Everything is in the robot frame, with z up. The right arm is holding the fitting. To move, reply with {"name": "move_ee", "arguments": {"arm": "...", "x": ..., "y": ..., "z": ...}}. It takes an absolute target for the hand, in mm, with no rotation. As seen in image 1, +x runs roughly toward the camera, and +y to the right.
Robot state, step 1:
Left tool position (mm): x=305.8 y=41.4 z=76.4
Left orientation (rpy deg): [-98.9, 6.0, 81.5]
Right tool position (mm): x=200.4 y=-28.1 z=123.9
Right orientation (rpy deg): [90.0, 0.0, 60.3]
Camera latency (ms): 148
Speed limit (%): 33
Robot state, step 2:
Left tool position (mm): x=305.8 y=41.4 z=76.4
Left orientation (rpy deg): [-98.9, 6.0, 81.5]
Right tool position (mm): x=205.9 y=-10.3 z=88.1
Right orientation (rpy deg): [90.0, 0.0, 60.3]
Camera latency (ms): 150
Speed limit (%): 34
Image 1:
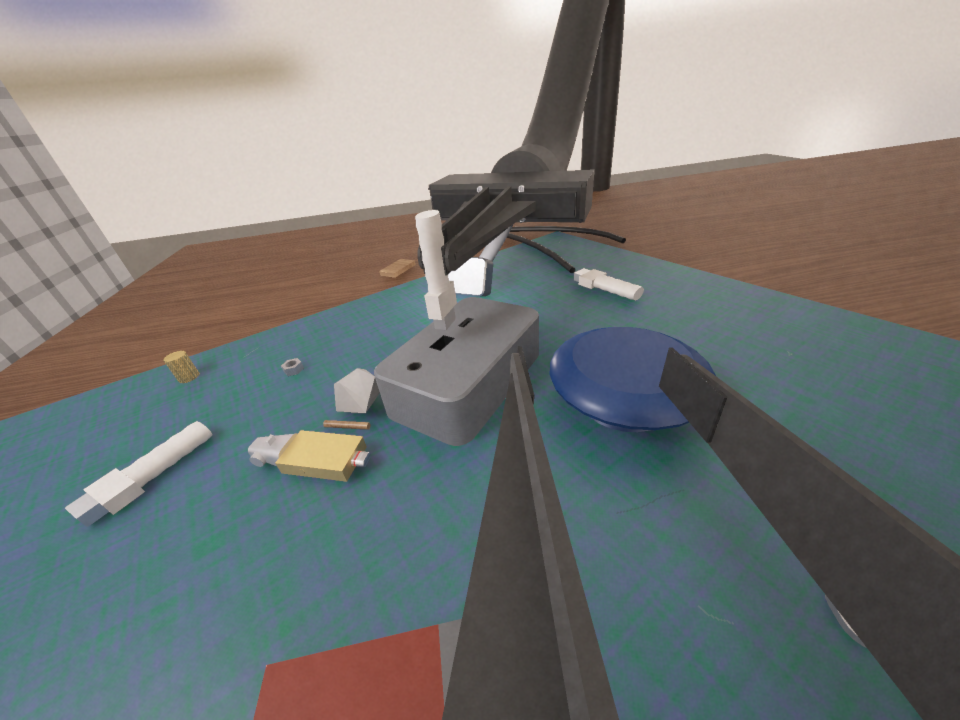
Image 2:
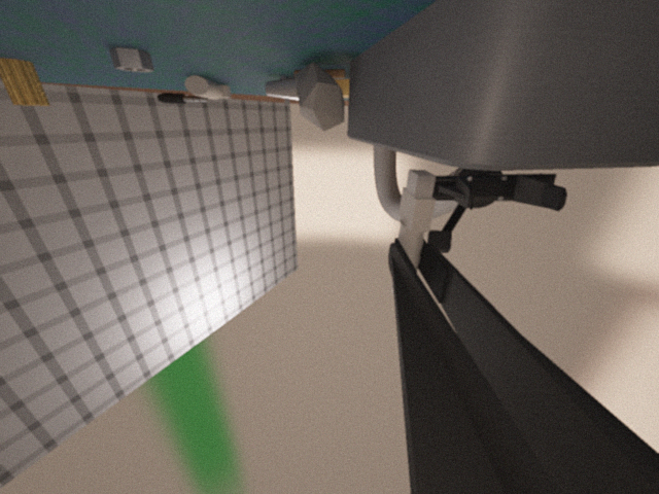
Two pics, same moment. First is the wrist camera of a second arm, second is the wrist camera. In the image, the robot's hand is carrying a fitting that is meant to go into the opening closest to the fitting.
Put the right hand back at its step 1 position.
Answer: {"name": "move_ee", "arguments": {"arm": "right", "x": 200.4, "y": -28.1, "z": 123.9}}
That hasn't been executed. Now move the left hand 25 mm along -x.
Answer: {"name": "move_ee", "arguments": {"arm": "left", "x": 280.8, "y": 41.4, "z": 76.4}}
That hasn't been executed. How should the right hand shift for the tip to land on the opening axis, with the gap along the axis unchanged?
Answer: {"name": "move_ee", "arguments": {"arm": "right", "x": 208.3, "y": -14.4, "z": 88.1}}
